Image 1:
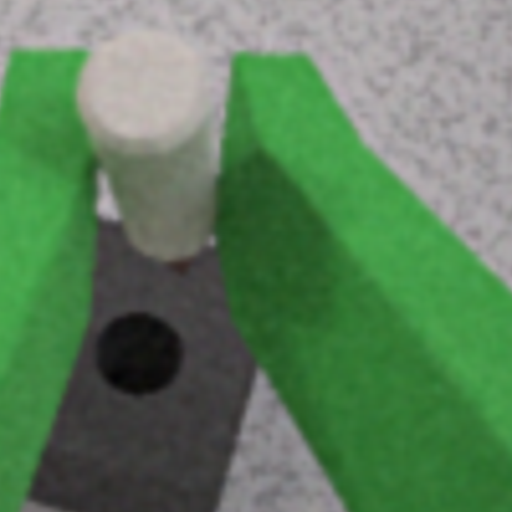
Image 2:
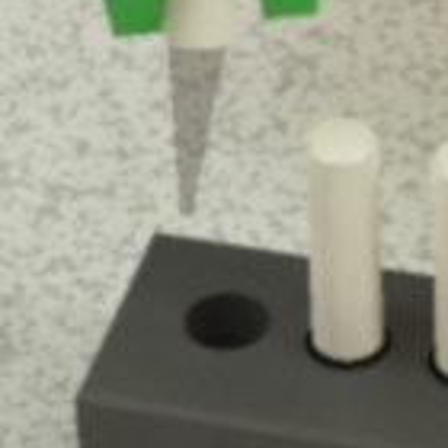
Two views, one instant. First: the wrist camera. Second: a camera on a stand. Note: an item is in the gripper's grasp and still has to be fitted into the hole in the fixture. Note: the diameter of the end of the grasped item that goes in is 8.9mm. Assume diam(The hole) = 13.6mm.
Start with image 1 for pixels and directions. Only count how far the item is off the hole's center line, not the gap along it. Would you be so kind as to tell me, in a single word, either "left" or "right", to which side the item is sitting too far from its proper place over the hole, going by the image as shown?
right
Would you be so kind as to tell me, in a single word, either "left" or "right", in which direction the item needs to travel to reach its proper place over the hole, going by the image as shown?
left
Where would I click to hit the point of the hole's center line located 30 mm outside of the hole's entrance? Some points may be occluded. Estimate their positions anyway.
(145, 269)
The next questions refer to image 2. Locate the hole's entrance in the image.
(226, 321)
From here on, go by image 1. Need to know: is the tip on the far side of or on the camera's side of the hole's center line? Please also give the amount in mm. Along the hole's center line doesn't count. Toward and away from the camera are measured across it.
Far side, 3 mm
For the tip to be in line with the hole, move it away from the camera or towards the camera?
Towards
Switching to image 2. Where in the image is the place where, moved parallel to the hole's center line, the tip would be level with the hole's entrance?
(193, 334)
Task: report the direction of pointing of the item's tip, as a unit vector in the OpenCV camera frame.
[-0.06, 0.91, 0.41]
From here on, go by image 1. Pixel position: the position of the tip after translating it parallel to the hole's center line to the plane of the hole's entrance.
(172, 337)
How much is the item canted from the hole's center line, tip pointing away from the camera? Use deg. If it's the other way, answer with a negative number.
13.9
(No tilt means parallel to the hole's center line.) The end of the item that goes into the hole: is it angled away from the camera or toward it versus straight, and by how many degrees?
Away from the camera, 13.9°
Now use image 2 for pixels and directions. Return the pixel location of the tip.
(185, 214)
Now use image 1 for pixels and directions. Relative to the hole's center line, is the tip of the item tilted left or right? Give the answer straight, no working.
Right
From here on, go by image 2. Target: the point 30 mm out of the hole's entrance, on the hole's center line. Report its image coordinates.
(217, 172)
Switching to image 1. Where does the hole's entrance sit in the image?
(138, 353)
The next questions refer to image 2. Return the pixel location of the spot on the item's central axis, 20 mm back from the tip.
(193, 95)
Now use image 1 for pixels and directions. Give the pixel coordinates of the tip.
(182, 269)
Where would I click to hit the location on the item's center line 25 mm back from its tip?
(172, 224)
